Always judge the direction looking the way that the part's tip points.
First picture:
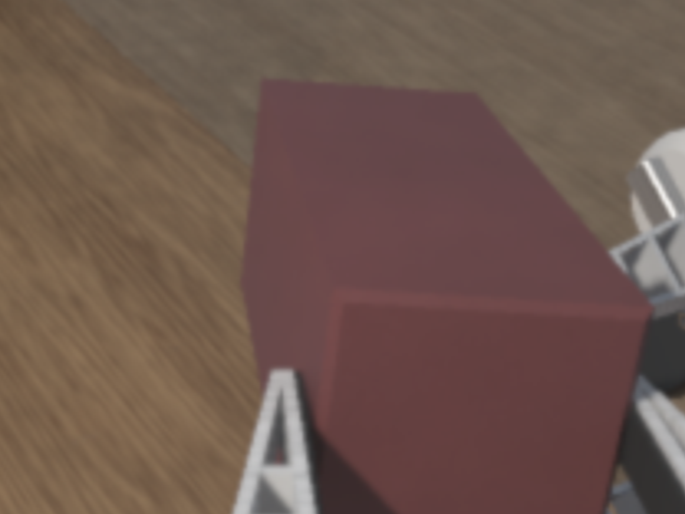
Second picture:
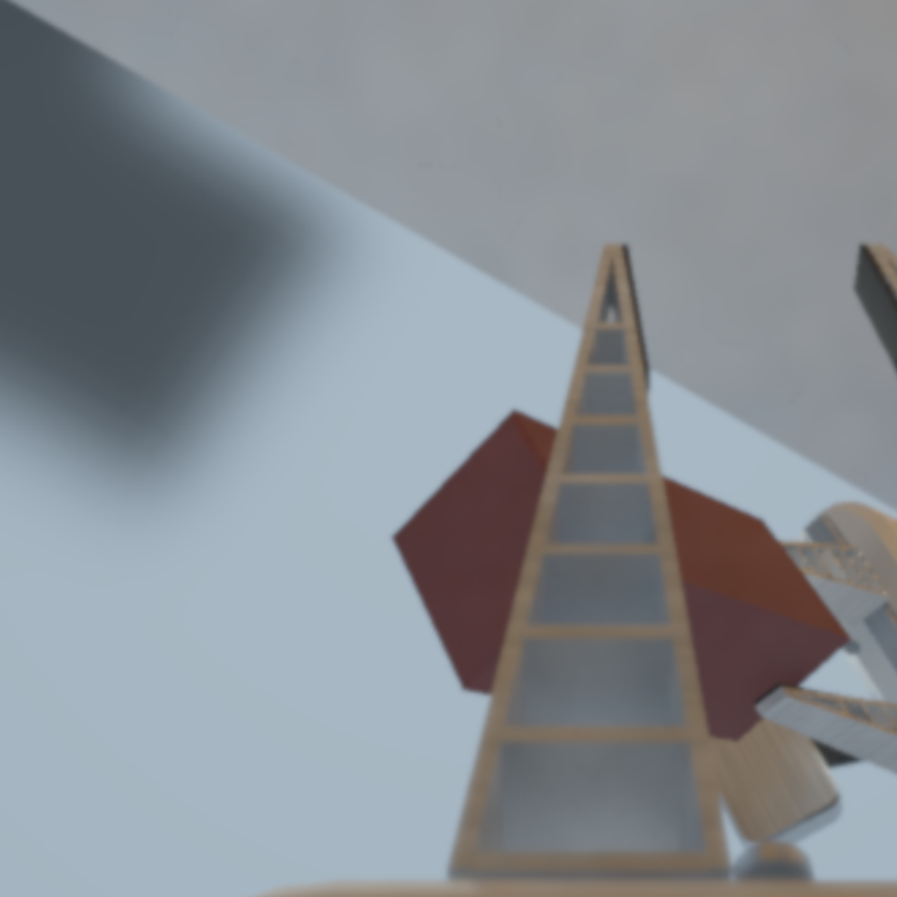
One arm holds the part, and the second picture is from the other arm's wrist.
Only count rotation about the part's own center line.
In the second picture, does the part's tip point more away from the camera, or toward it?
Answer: Toward
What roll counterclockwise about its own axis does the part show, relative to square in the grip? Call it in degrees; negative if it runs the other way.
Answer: -5
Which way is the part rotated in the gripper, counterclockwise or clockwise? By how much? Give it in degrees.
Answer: Clockwise, 5 deg
